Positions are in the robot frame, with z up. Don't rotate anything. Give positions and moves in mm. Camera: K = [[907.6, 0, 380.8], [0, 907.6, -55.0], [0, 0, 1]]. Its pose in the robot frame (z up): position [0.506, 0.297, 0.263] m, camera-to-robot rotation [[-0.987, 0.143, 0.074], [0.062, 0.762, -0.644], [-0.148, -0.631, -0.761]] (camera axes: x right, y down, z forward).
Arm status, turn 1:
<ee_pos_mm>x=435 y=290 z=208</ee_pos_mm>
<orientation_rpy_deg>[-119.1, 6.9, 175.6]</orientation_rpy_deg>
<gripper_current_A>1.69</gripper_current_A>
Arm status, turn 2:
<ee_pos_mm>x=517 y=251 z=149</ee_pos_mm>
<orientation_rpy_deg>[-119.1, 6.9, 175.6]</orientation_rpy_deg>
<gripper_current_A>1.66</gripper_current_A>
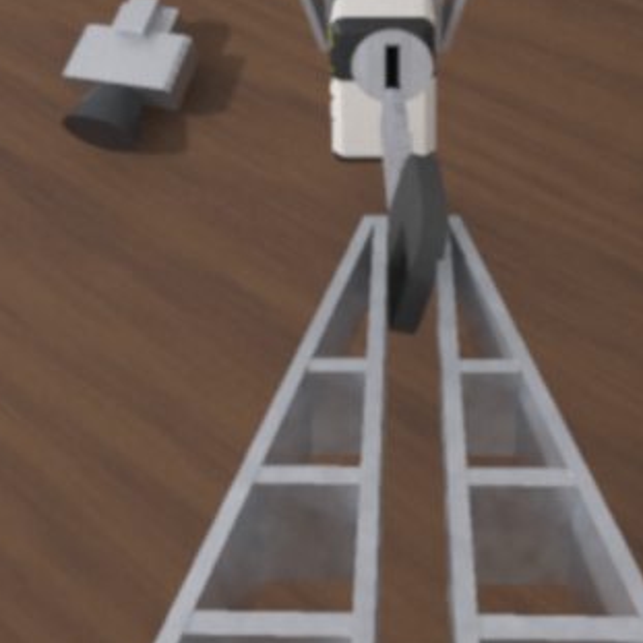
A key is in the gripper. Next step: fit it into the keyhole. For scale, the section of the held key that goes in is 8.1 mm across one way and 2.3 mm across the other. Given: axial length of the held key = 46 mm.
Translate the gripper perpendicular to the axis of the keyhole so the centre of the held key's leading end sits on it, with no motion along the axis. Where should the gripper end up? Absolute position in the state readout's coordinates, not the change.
x=517 y=250 z=150
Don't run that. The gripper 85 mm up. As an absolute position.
x=517 y=251 z=234
